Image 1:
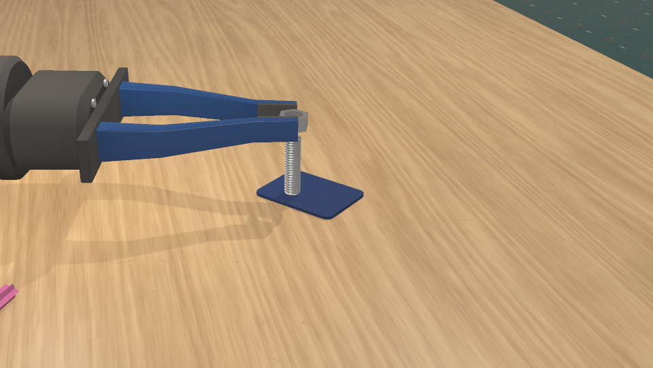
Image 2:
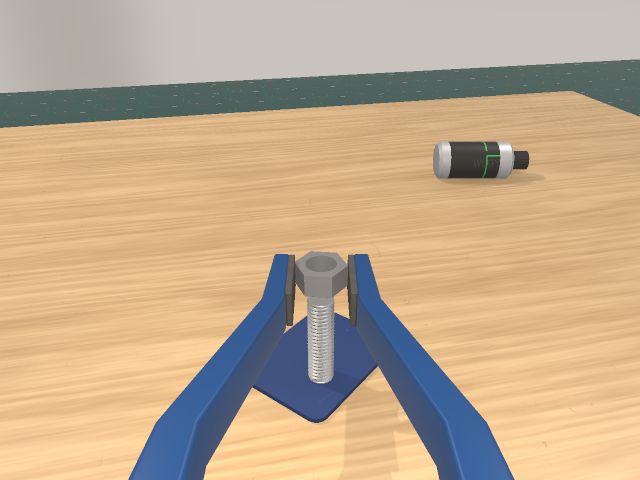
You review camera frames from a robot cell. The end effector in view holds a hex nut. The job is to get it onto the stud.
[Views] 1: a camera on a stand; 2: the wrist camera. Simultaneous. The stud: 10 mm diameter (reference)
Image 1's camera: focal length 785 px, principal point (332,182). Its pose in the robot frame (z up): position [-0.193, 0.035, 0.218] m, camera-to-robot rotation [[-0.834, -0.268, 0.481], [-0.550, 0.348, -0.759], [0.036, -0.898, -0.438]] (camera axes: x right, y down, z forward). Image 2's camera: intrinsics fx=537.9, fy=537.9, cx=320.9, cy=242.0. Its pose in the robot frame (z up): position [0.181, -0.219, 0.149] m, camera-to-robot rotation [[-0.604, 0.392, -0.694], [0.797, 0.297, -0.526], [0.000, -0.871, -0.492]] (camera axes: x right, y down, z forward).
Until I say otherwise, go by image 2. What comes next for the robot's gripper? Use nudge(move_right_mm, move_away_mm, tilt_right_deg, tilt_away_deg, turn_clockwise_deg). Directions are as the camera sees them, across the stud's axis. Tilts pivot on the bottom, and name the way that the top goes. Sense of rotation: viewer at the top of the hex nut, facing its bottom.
nudge(-0.1, -0.1, 0, 0, 0)
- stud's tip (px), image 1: (293,137)
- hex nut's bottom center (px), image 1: (293,127)
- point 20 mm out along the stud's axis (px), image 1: (293,105)
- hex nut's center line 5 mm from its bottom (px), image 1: (293,119)
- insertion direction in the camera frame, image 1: [-0.04, 0.90, 0.44]
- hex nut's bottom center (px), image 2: (321,284)
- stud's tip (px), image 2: (320,298)
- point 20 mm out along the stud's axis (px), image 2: (320,249)
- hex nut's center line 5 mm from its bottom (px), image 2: (321,272)
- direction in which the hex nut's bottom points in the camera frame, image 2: [0.00, 0.87, 0.49]
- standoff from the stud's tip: 5.9 mm
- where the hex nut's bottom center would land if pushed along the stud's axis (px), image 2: (321,298)
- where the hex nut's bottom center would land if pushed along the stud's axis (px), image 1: (293,137)
